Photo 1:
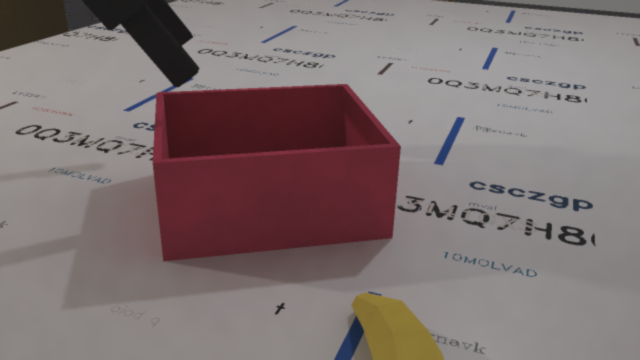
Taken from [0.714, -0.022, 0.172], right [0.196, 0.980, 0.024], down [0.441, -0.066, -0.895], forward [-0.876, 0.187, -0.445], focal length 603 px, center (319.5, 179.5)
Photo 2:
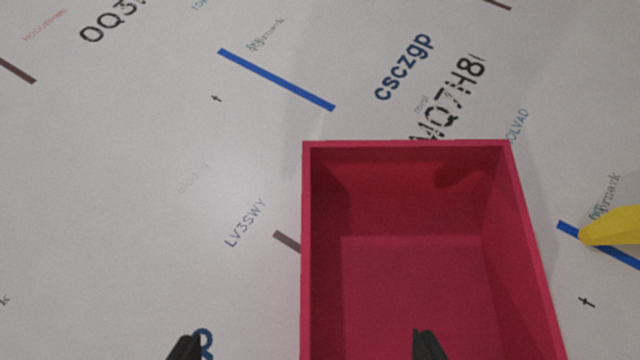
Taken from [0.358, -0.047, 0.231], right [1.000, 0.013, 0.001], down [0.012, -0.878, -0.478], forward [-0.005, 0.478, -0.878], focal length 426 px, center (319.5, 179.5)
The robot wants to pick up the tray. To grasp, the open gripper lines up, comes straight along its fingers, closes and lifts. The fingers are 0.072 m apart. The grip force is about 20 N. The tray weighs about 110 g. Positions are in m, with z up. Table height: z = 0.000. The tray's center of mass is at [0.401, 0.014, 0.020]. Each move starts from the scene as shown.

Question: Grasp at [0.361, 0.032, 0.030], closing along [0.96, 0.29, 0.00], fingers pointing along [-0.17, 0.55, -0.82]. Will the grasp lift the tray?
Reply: Yes

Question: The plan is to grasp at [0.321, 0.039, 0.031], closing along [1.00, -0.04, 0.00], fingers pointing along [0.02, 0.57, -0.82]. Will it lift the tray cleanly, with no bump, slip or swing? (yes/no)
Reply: yes

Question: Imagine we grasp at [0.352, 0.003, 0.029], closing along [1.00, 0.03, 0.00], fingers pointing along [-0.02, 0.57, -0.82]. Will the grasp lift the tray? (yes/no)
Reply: yes
